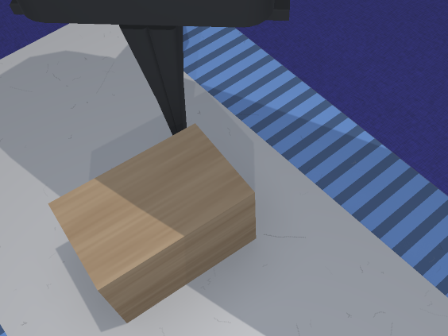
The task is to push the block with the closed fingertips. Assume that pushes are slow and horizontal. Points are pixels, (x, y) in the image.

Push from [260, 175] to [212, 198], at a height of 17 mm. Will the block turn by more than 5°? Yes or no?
No
